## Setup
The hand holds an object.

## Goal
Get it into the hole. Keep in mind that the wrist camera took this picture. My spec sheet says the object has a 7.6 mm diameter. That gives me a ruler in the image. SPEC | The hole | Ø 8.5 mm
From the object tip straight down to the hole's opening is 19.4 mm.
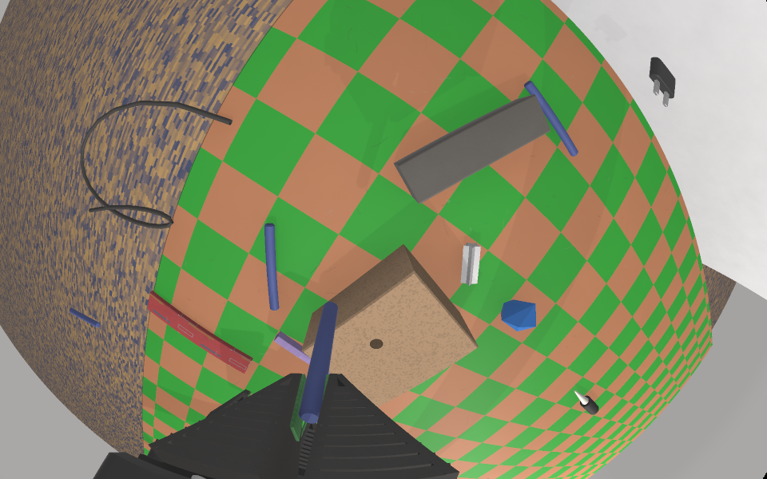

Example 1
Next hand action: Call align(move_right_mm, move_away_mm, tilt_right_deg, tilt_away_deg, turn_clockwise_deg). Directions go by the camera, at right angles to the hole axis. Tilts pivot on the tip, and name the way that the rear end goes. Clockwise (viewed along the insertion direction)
align(26.6, 38.5, 0, 1, 0)
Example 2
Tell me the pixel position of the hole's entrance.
(376, 344)
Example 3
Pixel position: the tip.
(330, 307)
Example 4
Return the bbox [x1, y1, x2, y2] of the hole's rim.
[369, 338, 383, 349]
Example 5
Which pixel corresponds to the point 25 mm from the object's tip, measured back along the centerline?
(325, 336)
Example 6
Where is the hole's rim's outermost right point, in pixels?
(383, 344)
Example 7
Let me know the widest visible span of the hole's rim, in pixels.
13
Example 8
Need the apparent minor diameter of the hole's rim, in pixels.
10
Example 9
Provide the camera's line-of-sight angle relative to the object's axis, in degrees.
31
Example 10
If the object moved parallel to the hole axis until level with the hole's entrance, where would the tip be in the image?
(334, 289)
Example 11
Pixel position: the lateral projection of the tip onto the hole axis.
(377, 364)
